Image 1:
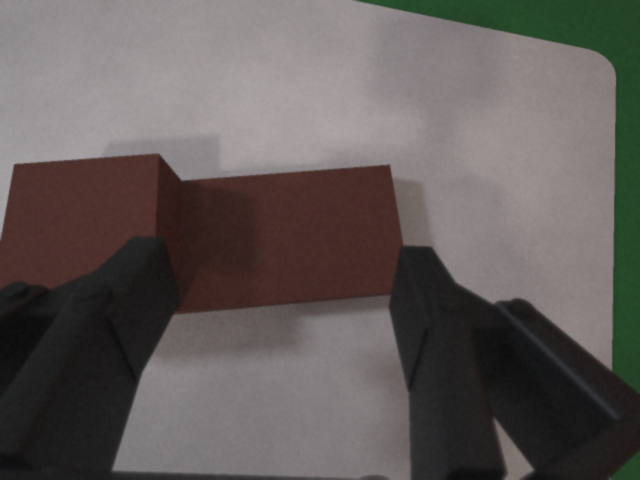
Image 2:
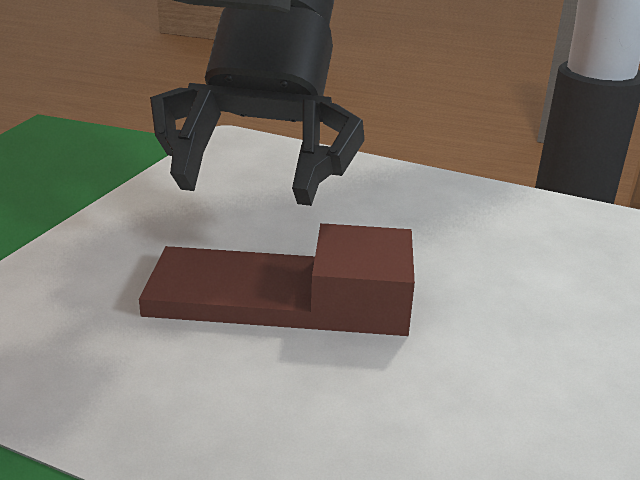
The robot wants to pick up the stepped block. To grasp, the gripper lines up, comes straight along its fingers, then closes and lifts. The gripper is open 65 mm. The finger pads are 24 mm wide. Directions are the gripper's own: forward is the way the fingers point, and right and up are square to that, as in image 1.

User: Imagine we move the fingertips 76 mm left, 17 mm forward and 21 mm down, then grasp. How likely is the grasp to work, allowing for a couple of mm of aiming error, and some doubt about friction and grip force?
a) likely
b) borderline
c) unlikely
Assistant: a
